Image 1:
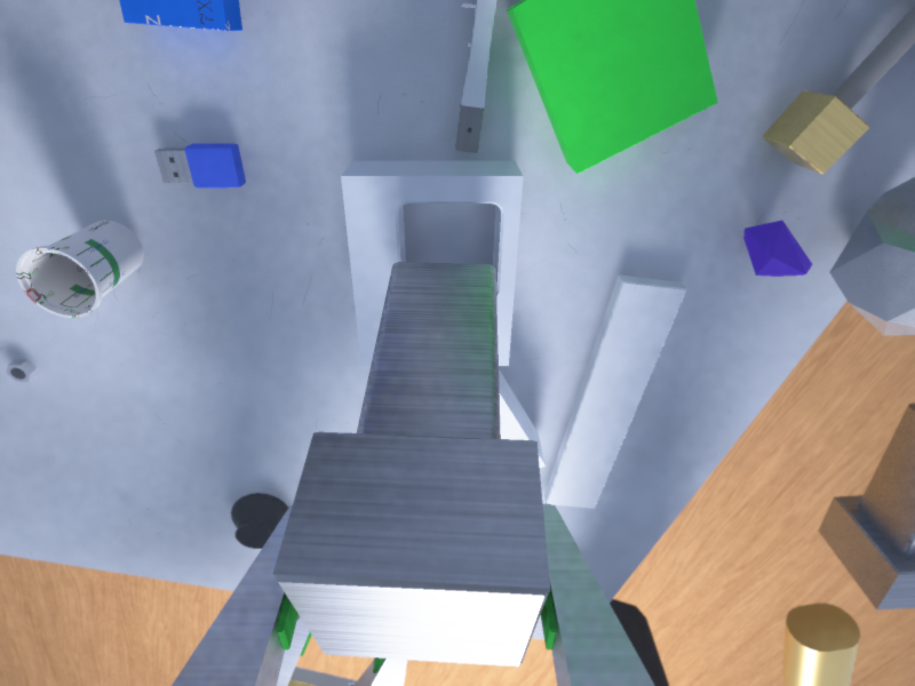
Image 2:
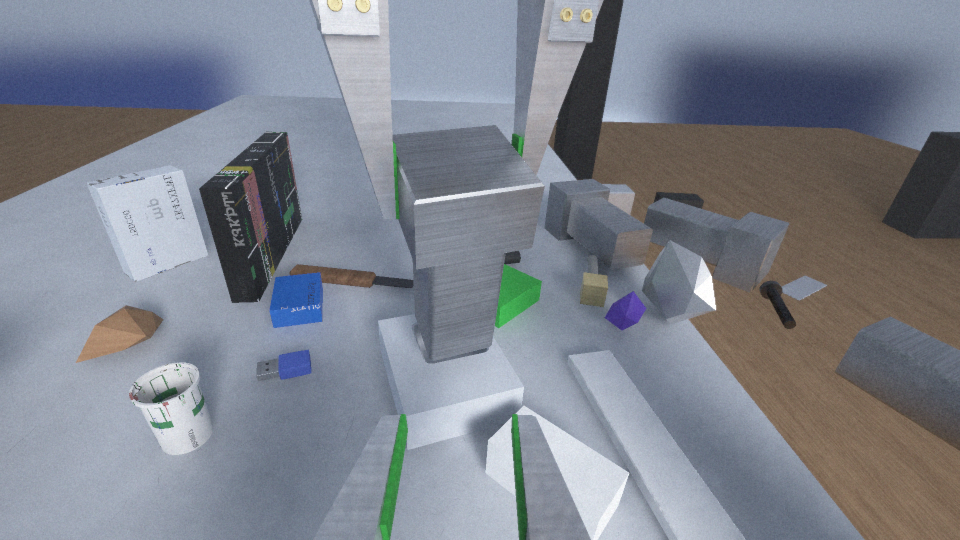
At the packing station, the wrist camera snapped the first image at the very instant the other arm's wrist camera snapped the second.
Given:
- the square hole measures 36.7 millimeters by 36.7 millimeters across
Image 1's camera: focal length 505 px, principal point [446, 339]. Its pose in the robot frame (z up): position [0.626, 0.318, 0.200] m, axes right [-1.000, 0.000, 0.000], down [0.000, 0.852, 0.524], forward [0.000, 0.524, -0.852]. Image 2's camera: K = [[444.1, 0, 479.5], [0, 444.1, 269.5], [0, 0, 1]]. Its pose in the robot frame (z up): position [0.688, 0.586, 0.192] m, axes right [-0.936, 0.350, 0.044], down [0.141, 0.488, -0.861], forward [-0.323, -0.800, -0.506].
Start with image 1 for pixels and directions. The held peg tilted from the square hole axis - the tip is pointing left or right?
Right
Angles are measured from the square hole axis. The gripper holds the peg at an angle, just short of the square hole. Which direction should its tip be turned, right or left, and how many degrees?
Left, 3.0 degrees
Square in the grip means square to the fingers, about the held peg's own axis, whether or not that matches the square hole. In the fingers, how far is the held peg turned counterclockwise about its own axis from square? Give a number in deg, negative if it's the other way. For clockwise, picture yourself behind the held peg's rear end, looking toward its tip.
0.3
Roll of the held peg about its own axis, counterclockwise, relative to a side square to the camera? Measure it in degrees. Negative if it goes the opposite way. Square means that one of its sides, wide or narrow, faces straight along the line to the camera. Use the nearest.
4.3
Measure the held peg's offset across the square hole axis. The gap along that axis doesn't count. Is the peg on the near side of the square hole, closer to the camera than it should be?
No
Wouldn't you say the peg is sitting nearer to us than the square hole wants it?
No
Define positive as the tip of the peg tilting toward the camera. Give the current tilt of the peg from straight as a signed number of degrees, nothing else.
13.0
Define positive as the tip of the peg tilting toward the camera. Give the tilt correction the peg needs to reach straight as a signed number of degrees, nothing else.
-13.0
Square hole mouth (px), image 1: [449, 253]
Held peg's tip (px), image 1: [444, 303]
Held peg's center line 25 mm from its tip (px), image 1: [439, 353]
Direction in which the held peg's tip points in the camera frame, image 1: [0.05, -0.70, 0.71]
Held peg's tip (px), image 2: [452, 328]
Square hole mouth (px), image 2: [449, 336]
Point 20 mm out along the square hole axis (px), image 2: [449, 309]
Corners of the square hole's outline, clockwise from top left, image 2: [411, 324], [468, 313], [489, 350], [426, 363]
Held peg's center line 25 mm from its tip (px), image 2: [454, 297]
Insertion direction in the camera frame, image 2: [-0.04, 0.86, 0.51]
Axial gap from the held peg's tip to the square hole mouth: 15.9 mm
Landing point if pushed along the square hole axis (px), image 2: [452, 350]
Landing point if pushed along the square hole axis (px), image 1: [444, 284]
